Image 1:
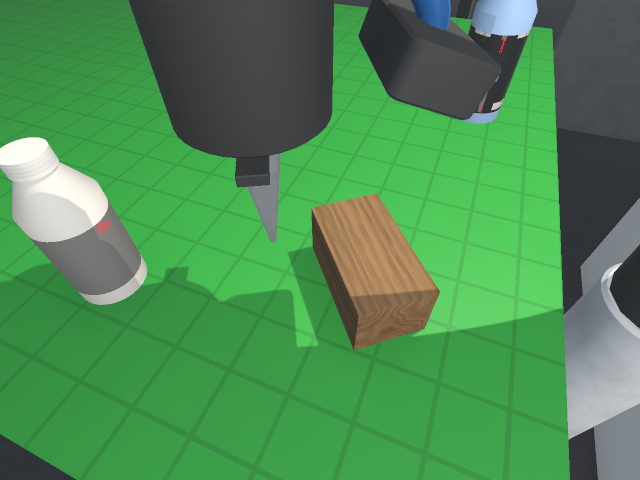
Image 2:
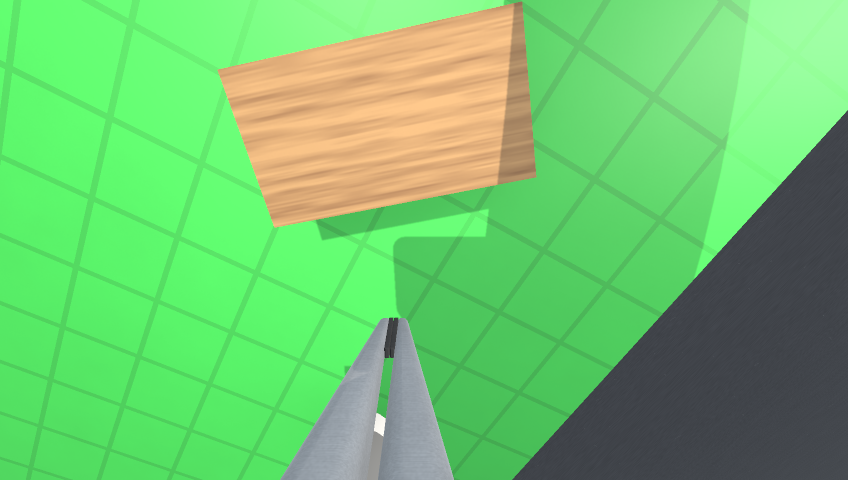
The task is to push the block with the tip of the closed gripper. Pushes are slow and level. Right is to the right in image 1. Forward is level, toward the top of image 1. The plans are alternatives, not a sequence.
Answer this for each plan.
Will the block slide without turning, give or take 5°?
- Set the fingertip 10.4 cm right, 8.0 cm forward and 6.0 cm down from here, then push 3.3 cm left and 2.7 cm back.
No
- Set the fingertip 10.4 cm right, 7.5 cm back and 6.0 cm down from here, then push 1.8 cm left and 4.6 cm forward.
Yes
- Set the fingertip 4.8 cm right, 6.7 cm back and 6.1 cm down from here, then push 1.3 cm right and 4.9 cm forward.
No
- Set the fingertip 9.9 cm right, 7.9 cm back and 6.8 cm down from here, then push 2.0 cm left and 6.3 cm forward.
Yes
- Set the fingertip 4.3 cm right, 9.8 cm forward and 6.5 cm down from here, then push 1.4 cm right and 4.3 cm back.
Yes
